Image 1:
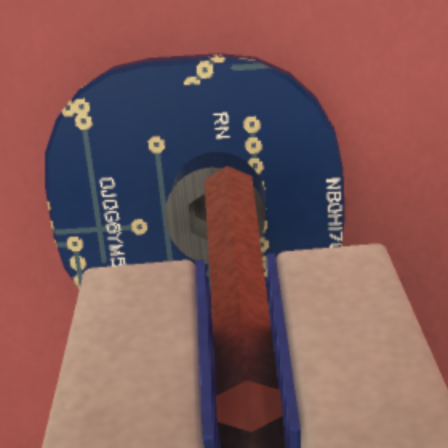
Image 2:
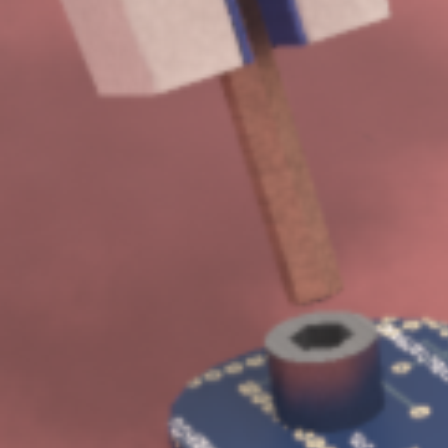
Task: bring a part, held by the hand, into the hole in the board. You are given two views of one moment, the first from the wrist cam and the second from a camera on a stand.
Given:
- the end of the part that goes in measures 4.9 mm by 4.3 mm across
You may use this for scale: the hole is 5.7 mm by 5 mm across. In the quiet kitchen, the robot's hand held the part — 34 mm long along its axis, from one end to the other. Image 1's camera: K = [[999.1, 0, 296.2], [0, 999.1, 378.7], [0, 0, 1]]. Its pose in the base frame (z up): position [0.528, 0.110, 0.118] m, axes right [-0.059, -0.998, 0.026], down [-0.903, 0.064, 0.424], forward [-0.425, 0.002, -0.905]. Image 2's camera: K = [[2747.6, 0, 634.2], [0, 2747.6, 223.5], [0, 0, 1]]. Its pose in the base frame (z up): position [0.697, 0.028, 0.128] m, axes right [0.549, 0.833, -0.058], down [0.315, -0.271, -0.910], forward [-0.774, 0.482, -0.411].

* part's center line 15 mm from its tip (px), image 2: (265,128)
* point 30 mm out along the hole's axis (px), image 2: (283,9)
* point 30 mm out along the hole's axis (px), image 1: (194,335)
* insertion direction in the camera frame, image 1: [-0.03, -0.42, 0.91]
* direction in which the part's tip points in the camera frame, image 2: [0.26, 0.95, 0.19]
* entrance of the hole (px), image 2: (321,336)
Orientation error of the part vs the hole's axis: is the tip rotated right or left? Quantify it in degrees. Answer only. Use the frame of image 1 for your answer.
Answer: left, 4°
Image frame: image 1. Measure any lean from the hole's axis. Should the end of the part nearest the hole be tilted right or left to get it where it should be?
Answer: right
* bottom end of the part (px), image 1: (229,188)
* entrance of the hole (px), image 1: (215,217)
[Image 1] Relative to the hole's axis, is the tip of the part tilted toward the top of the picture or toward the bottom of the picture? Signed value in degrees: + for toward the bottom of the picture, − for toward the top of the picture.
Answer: -17
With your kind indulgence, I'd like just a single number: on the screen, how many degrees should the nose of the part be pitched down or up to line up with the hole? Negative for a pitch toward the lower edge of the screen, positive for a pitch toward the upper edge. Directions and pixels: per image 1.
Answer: -17°
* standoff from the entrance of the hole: 5.9 mm
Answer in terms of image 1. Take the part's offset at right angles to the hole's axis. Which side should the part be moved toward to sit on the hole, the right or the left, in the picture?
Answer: left
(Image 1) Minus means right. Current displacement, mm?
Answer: -1.7 mm
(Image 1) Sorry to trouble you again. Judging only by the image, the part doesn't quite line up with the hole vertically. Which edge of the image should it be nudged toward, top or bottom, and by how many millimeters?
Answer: Bottom, 4.3 mm
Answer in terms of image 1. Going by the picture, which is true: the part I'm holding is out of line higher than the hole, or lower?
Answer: higher
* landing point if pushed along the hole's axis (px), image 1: (231,172)
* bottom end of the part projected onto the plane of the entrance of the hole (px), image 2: (324,360)
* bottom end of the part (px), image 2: (317,298)
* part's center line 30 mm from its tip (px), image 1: (250,419)
